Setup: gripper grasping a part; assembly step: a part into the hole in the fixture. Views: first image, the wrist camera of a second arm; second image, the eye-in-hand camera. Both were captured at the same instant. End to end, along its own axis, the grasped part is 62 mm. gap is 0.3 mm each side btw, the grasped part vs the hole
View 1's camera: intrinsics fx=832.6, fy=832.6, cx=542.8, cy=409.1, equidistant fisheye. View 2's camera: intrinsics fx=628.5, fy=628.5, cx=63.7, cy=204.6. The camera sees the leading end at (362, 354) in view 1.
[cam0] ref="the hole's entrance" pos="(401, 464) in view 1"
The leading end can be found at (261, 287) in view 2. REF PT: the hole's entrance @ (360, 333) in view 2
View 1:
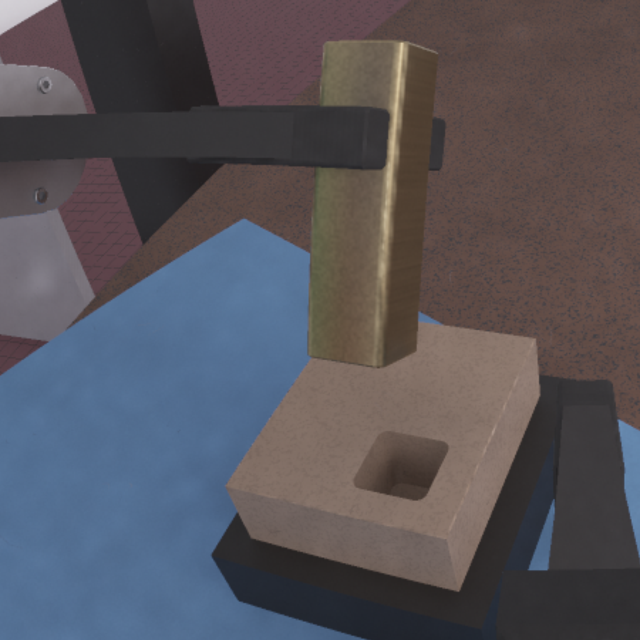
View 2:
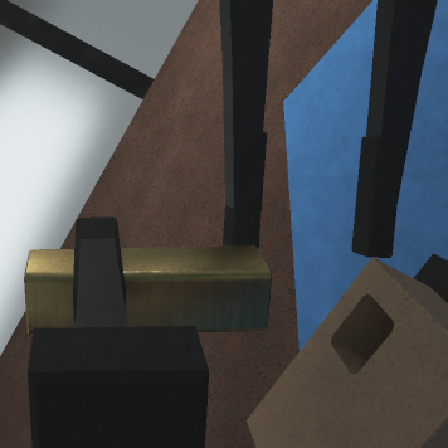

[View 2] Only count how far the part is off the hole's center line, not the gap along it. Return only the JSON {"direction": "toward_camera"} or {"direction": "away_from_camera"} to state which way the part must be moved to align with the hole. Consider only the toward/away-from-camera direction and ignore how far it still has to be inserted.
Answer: {"direction": "away_from_camera"}
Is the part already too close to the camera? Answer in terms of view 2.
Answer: Yes
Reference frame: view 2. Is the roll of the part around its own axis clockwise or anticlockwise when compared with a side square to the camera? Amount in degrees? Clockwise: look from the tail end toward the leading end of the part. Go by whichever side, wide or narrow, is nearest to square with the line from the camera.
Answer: 28° clockwise
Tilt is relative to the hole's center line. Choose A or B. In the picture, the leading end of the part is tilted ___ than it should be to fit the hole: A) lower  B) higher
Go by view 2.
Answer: B
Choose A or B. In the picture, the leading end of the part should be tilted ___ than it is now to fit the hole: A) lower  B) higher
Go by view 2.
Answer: A
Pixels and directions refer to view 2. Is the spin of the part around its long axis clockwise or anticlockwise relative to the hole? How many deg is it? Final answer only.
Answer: 0°
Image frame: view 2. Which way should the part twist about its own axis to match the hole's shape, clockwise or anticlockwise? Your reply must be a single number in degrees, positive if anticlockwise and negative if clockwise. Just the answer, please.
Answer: 0
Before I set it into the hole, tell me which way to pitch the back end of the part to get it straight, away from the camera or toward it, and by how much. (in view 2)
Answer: Toward the camera by 10°
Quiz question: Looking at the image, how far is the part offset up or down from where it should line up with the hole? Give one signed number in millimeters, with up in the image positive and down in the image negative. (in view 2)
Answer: -0.9 mm
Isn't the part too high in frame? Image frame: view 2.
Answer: No
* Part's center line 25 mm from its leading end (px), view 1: (368, 232)
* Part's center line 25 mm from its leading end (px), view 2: (166, 288)
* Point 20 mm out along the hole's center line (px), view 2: (299, 302)
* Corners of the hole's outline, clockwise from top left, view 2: (367, 291), (397, 325), (353, 378), (328, 340)
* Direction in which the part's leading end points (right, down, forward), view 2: [1.00, -0.02, -0.04]
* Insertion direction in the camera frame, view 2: [0.89, 0.44, 0.13]
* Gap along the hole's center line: 3.32 cm
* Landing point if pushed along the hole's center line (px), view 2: (364, 338)
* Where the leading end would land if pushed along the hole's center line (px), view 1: (391, 461)
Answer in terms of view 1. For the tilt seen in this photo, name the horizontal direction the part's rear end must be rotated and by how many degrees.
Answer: Left, 16°
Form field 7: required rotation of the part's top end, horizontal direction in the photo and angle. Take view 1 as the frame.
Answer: Left, 16°
